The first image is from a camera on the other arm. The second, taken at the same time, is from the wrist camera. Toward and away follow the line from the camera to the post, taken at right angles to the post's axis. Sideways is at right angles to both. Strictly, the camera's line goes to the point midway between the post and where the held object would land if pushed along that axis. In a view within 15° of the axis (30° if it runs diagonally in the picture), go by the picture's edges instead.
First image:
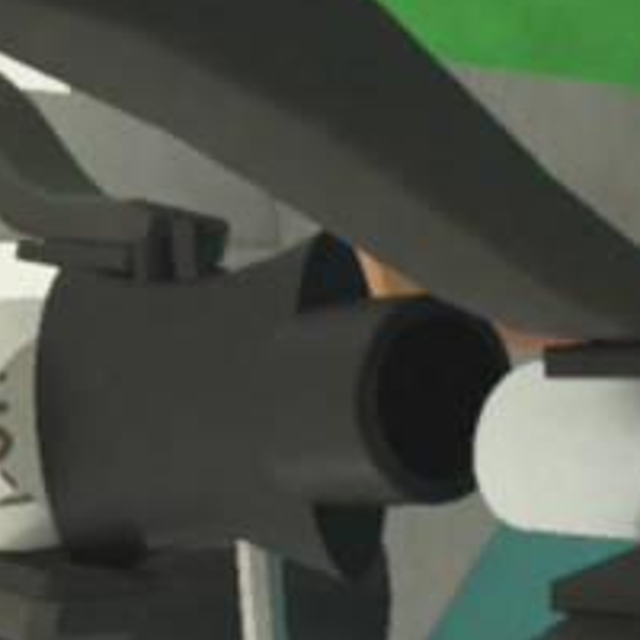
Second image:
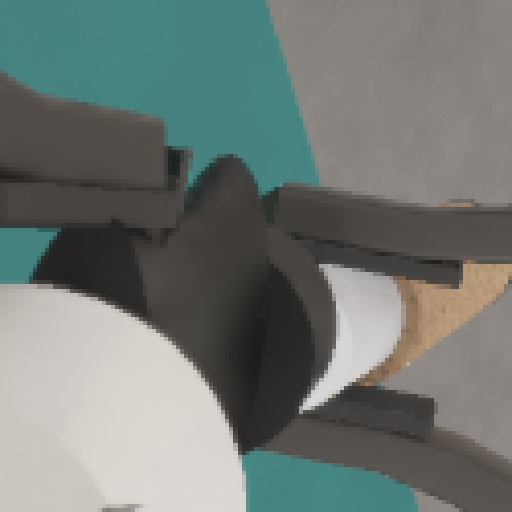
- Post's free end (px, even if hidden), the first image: (523, 444)
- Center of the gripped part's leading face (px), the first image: (443, 397)
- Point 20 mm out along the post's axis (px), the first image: (362, 435)
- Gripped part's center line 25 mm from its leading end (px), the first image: (243, 409)
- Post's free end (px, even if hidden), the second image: (276, 346)
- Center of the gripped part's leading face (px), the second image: (233, 321)
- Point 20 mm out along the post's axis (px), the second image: (212, 377)
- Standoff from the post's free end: 11 mm
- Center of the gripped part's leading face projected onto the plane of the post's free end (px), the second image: (267, 307)
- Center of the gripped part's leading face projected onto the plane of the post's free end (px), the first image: (536, 400)

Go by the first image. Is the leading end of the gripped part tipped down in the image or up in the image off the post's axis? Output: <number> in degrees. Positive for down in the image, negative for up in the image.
-4

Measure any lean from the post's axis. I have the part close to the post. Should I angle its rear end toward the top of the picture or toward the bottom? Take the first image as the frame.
Top

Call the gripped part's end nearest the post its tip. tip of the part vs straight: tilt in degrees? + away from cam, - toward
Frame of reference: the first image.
+5°

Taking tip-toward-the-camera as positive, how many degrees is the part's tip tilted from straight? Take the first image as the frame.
-5 degrees

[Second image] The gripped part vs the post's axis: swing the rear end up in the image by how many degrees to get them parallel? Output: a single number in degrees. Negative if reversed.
+6

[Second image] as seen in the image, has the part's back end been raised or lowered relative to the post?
it's been lowered.

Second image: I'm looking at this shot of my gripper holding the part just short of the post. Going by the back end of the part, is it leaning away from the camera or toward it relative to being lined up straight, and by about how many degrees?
Toward the camera, 2°
